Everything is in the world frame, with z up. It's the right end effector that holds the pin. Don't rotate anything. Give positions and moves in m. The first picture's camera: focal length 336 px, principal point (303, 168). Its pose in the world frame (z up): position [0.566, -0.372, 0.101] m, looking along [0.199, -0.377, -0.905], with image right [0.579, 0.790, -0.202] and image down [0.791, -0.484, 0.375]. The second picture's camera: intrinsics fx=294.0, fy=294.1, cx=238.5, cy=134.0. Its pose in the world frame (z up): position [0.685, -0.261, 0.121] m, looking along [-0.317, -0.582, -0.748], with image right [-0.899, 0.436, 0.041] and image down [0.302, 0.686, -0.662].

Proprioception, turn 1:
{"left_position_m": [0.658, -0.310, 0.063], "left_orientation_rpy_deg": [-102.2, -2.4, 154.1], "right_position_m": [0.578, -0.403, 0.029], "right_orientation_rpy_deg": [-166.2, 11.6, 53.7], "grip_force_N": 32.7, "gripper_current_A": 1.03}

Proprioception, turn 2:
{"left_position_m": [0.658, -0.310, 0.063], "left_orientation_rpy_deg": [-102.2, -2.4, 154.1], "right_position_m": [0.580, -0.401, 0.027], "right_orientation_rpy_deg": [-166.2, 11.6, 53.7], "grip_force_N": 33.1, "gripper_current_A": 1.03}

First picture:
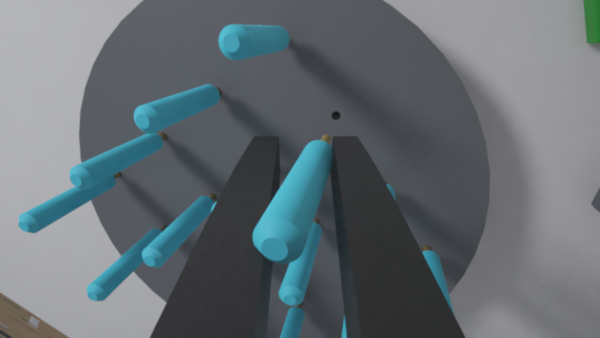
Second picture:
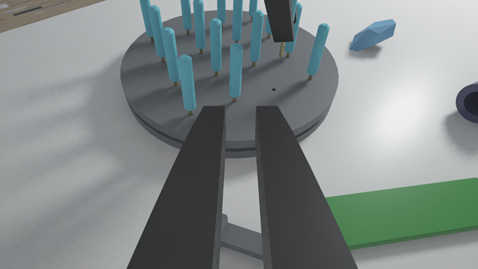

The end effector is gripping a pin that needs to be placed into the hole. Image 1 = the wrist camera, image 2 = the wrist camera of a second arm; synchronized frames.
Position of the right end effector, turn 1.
[0.578, -0.403, 0.029]

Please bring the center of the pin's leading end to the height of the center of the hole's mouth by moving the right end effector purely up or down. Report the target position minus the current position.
[0.000, 0.000, -0.027]
